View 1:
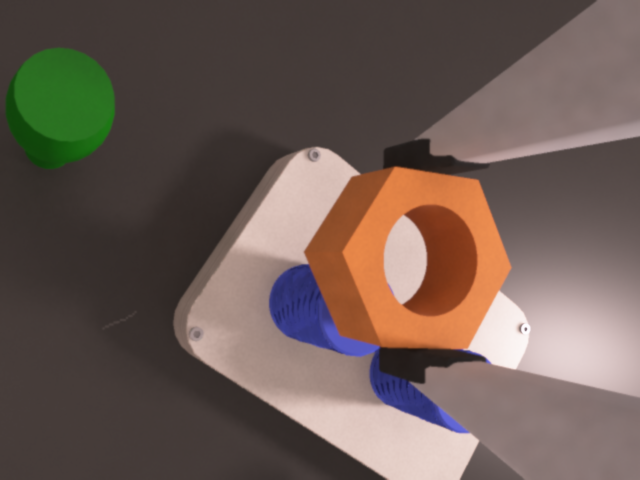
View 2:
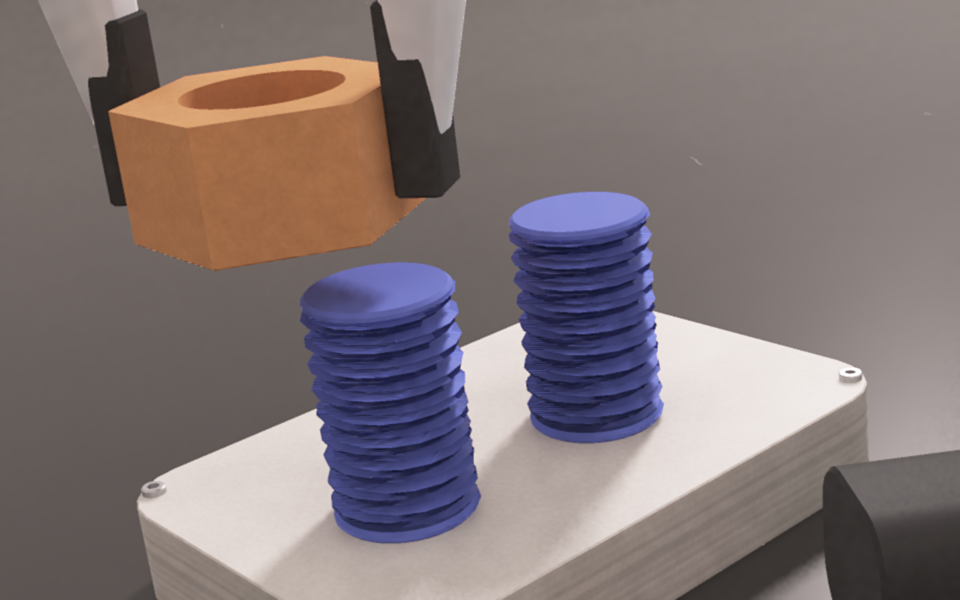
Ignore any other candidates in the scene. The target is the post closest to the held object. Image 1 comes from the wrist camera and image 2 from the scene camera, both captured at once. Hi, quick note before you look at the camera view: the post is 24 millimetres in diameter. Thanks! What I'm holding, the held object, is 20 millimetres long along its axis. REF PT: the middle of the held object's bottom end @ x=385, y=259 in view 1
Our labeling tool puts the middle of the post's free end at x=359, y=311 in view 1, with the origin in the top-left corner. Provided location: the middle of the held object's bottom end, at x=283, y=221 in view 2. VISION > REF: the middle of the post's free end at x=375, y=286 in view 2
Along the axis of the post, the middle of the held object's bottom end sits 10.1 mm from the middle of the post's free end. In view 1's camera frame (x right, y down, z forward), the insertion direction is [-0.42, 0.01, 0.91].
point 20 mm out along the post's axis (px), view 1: x=400, y=319
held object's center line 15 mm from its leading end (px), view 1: x=418, y=260
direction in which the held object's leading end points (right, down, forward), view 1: [-0.42, 0.01, 0.91]
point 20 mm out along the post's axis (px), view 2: x=357, y=157
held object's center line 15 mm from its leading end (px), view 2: x=267, y=124
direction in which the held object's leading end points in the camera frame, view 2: [0.11, 0.93, 0.34]
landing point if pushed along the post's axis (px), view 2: x=293, y=284
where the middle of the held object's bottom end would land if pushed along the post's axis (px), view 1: x=365, y=258
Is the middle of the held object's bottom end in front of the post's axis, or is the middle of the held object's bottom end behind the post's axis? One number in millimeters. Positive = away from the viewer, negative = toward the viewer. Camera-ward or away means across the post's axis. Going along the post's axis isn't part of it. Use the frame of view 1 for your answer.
+0.1
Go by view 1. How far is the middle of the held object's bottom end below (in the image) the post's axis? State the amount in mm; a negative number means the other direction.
-13.9
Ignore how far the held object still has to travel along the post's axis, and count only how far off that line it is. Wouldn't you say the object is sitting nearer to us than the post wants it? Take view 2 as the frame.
No
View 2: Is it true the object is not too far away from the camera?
No
